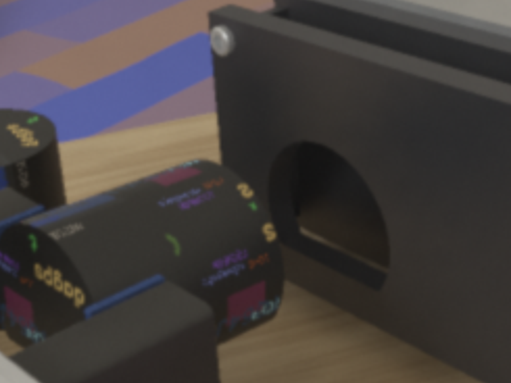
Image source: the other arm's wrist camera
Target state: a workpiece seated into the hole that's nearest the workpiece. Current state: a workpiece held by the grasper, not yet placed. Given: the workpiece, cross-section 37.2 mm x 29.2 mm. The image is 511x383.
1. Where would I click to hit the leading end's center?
[220, 246]
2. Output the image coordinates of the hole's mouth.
[325, 223]
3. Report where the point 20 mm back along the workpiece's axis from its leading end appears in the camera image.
[142, 279]
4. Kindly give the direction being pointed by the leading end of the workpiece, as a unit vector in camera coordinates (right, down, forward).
[0.77, -0.28, 0.57]
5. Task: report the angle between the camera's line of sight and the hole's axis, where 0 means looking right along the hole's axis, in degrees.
53
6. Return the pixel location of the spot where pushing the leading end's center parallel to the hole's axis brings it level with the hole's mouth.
[324, 197]
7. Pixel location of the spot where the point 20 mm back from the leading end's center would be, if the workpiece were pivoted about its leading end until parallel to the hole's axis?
[141, 284]
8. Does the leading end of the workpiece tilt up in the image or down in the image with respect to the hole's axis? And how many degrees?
2 degrees down
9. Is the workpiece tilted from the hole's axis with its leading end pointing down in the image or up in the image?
down
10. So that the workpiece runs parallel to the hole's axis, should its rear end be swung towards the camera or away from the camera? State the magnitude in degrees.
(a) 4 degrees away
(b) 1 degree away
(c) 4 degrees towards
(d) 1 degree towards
a
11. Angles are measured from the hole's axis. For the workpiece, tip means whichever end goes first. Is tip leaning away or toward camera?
away
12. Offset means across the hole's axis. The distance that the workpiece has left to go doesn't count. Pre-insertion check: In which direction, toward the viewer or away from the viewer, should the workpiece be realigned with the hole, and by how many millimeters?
Away from the viewer, 3.7 mm
